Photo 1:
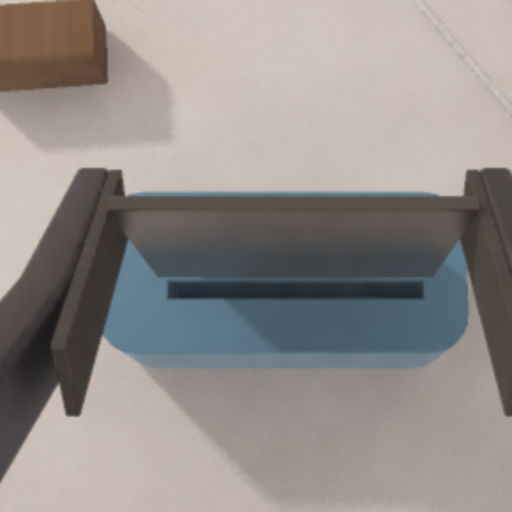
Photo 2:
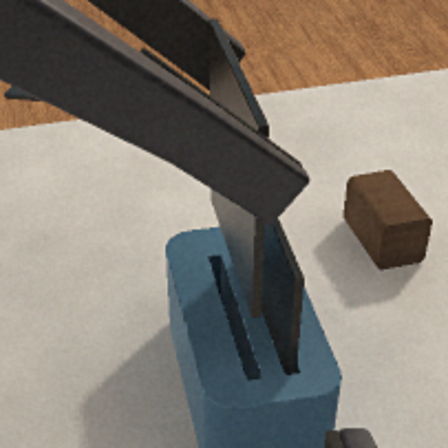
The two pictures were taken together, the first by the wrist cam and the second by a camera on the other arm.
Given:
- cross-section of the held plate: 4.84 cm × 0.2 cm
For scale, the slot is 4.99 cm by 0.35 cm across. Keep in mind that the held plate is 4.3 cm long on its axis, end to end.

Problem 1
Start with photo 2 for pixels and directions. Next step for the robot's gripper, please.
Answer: It's lined up and straight, so guide it straight in.
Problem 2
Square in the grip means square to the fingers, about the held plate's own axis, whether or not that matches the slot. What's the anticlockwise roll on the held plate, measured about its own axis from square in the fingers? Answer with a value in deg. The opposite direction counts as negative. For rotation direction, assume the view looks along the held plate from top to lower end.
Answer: 0
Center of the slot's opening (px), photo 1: [295, 289]
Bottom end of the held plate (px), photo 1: [295, 271]
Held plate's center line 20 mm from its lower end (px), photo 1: [294, 244]
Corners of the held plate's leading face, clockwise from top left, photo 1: [158, 266], [431, 266], [432, 277], [158, 277]
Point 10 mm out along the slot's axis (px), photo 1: [295, 279]
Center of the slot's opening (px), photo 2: [233, 312]
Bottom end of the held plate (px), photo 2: [233, 254]
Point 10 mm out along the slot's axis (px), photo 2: [233, 279]
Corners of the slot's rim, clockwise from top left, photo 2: [208, 256], [220, 254], [262, 378], [247, 380]
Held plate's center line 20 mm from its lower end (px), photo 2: [234, 175]
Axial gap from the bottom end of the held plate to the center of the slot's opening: 17.0 mm
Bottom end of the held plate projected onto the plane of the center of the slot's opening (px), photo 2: [233, 312]
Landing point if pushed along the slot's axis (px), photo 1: [295, 289]
